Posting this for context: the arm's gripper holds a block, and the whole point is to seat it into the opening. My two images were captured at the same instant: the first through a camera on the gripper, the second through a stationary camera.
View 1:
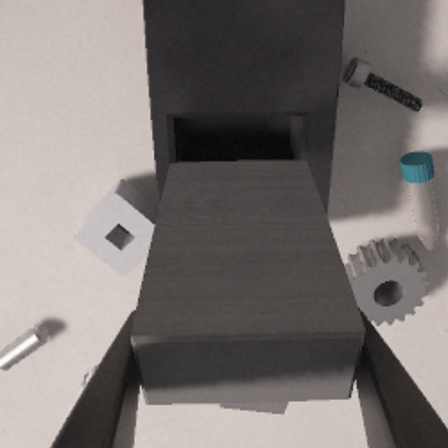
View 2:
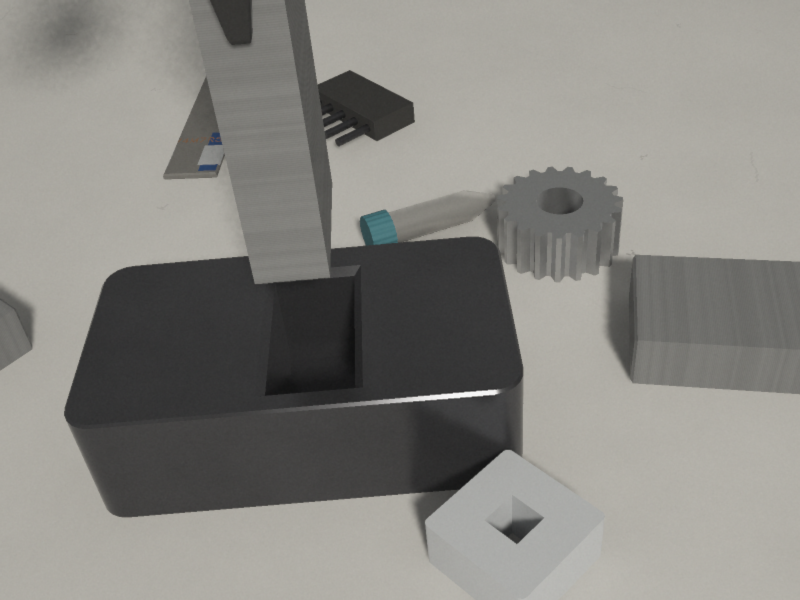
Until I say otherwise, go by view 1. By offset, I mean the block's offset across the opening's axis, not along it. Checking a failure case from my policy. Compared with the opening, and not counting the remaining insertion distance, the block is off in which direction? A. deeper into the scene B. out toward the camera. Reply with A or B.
A
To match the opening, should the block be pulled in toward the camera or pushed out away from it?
Pulled in
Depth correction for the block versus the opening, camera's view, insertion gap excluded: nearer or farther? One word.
nearer
